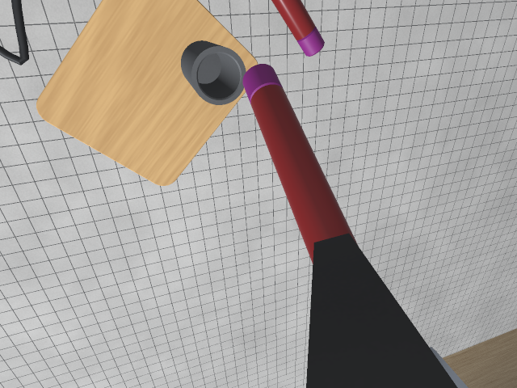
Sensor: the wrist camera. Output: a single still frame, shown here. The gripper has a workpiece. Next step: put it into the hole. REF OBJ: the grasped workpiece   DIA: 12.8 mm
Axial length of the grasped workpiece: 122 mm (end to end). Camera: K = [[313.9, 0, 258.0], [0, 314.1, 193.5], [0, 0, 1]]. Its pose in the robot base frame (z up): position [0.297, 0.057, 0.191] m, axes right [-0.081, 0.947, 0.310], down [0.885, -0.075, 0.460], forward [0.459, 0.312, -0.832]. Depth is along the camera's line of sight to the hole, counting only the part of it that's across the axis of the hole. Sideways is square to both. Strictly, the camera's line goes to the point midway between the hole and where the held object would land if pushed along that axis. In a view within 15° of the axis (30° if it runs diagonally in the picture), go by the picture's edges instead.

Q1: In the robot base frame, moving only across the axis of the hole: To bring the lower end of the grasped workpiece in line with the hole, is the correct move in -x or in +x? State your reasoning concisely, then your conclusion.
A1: Move down in the image ≈ 7.3 mm, along [0.90, -0.43, 0.00]
Move away from the camera ≈ -9.2 mm, along [0.43, 0.90, 0.00]
x: 7.3 × 0.9 + -9.2 × 0.43 = 2.6 mm
So: +x

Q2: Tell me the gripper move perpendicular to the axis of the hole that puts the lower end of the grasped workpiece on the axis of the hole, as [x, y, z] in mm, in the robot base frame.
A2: [2.6, -11.4, 0.0]

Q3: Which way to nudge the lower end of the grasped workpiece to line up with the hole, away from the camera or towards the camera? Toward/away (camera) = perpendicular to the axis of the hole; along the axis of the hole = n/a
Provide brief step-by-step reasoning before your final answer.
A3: Leading end at (258, 77), hole at (219, 76)
Gap along the axis ≈ 15.5 mm
Pushed straight in, it lands at (246, 71)
Its miss has a component of 22.0 px away from the camera
Scale that way ≈ 2.4 px/mm
Offset = 22.0 / 2.4 = 9.2 mm
So: Towards

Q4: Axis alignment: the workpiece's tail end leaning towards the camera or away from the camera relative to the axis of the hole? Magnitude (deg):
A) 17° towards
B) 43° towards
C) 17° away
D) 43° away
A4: C

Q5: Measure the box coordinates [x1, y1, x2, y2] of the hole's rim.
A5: [198, 53, 240, 98]

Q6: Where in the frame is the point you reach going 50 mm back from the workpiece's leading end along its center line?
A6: (305, 186)

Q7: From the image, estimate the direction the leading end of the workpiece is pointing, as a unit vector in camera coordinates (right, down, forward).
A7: [-0.28, -0.83, 0.48]

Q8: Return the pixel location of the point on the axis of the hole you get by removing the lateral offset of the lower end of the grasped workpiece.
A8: (228, 83)
